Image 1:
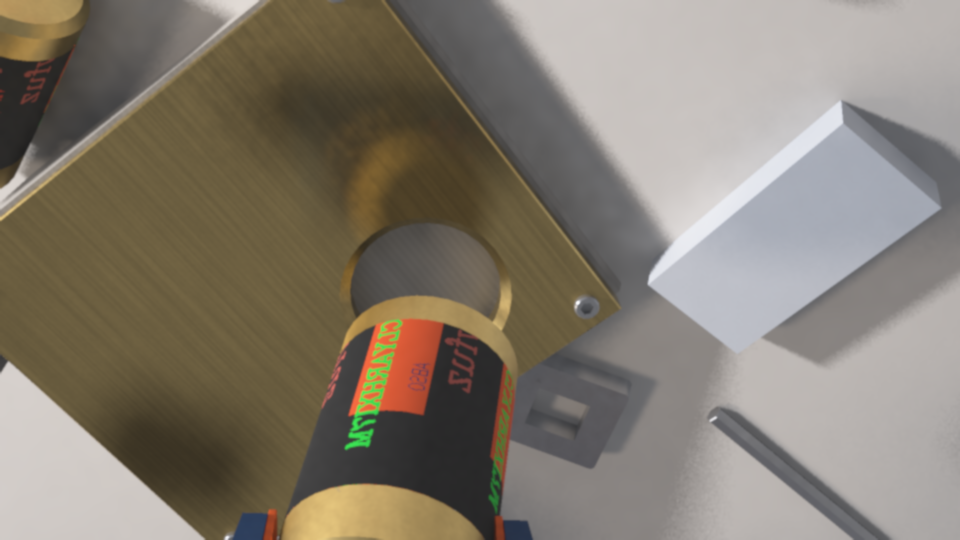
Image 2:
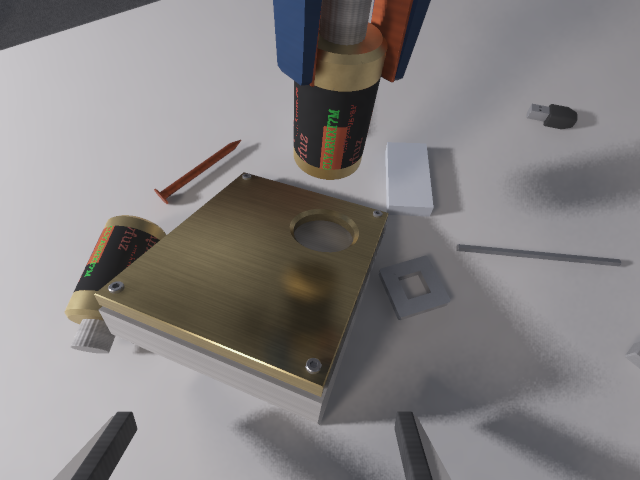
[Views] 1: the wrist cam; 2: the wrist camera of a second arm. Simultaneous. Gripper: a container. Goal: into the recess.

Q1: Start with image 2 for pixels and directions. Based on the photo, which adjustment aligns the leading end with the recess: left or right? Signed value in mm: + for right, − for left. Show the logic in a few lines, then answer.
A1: Leading end at [327, 158], recess at [324, 228]
Gap along the axis ≈ 36.2 mm
Pushed straight in, it lands at [319, 222]
Its miss has a component of 5.6 px left
Scale that way ≈ 1.92 px/mm
Offset = 5.6 / 1.92 = 2.9 mm
Answer: +2.9
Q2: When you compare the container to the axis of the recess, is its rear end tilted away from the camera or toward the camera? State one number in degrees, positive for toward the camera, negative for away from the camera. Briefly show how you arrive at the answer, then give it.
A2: If it were straight, the container would be seen about 64° from end-on
It's seen about 48° from end-on
Its rear end leans 64 - 48 = 16° toward the camera, so its leading end points away from the camera
Answer: +16
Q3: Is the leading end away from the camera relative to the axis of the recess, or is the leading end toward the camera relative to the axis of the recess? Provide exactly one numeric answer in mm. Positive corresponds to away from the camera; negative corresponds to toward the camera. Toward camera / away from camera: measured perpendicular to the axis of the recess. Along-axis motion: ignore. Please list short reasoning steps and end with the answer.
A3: Image 2: leading end at [327, 158], recess at [324, 228]
Image 1: leading end at [431, 357], recess at [425, 297]
Let g be the gap along the axis, d the offset away from image 2's camera, and s the offset to the right in image 2
s ≈ -2.9 mm
In image 2 it looks 31.9 mm out along the axis: 0.79 g + 0.61 d + 0.01 s = 31.9
In image 1 it looks 10.4 mm out along the axis: 0.44 g - 0.72 d + 0.54 s = 10.4
Solving: g = 36.2 mm, d = 5.5 mm
Answer: +5.5
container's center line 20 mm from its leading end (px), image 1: [412, 441]
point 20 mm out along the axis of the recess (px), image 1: [426, 343]
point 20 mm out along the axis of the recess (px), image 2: [328, 195]
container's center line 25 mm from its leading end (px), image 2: [332, 109]
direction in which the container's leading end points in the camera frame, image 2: [-0.08, 0.55, 0.83]
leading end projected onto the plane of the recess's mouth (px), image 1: [429, 271]
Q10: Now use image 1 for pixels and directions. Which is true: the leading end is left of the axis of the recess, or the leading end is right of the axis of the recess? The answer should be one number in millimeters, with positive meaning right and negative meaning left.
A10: +0.8
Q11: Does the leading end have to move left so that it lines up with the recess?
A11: yes
